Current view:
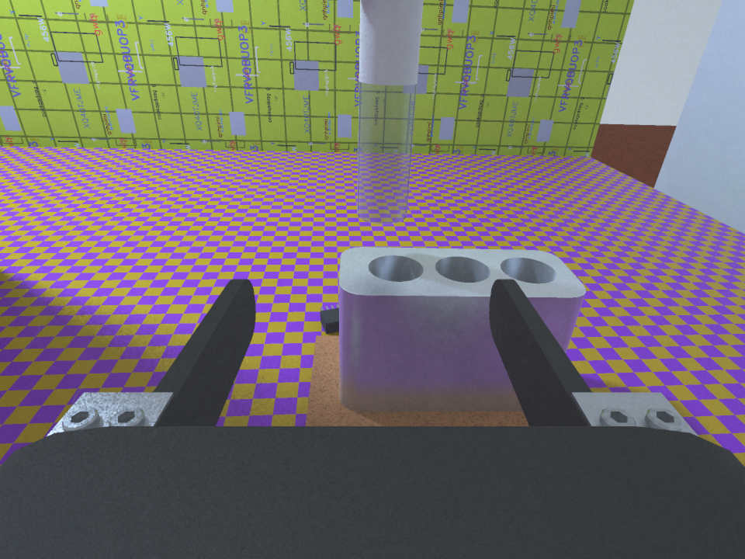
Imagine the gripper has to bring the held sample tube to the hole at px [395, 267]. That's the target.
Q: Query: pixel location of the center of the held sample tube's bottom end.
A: [381, 215]

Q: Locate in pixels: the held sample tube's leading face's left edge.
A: [359, 214]

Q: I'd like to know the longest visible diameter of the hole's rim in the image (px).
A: 55

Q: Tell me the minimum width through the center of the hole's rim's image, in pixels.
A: 26

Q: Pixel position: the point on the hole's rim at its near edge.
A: [395, 281]

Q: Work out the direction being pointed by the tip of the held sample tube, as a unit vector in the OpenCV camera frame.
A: [-0.03, 0.87, 0.50]

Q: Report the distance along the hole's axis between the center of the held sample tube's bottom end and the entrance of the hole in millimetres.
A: 19.6 mm

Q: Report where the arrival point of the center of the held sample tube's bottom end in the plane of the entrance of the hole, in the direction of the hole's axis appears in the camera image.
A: [379, 255]

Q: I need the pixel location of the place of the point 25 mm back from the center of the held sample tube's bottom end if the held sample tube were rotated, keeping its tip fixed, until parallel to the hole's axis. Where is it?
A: [384, 159]

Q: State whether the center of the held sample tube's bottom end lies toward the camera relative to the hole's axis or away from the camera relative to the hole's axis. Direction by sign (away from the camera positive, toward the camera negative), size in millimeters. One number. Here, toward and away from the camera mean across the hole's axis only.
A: 11.7

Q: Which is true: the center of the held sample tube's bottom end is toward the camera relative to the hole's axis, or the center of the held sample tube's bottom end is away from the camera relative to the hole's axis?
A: Away

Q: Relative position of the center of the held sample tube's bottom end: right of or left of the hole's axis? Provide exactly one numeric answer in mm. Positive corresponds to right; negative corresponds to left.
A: -7.6

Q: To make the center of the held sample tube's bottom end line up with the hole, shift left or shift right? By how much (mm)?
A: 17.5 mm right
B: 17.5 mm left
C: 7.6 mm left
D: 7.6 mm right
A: D

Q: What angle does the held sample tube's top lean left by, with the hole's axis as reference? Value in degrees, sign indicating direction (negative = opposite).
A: 0

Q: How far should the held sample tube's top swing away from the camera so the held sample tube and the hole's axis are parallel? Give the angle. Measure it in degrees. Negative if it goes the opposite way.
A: 0
